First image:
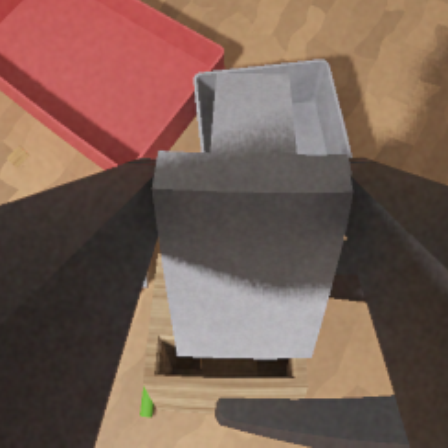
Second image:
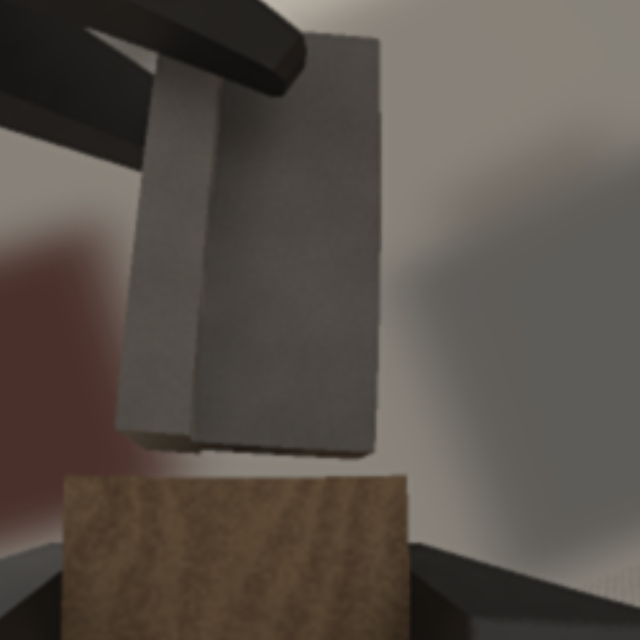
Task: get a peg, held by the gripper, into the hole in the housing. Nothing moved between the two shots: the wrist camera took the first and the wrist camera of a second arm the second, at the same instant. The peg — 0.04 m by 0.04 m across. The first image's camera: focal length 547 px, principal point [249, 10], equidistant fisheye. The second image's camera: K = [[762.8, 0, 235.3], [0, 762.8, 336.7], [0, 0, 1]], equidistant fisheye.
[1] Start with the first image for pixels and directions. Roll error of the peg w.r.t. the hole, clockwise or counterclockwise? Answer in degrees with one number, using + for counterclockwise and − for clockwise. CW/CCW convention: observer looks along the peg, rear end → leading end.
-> 0.0
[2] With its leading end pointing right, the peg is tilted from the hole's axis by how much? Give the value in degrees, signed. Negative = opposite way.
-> -2.2
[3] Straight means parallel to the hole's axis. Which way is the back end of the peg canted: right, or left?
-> It's canted right.
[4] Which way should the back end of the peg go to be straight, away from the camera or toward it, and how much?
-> Toward the camera, 3.7 degrees.
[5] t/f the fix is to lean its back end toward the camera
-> true
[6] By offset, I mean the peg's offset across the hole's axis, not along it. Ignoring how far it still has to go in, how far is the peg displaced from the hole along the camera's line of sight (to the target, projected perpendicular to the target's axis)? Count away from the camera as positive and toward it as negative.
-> +2 mm
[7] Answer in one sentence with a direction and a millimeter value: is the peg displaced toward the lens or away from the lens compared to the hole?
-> It is displaced 2 mm away from the lens.
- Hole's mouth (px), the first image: [226, 317]
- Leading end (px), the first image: [244, 303]
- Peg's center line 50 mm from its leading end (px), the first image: [249, 206]
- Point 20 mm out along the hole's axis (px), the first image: [224, 290]
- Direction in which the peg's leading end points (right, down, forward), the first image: [-0.03, 0.87, 0.48]
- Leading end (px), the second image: [249, 449]
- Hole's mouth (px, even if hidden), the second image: [235, 487]
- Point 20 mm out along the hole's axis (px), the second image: [235, 377]
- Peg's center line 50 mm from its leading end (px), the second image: [266, 178]
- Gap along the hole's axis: 6 mm
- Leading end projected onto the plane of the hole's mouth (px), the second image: [249, 485]
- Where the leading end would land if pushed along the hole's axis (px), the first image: [245, 311]
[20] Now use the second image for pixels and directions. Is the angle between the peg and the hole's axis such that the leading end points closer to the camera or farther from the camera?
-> Farther
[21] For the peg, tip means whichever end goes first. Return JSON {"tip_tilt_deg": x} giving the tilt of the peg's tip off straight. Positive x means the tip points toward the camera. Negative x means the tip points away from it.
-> {"tip_tilt_deg": -2.0}
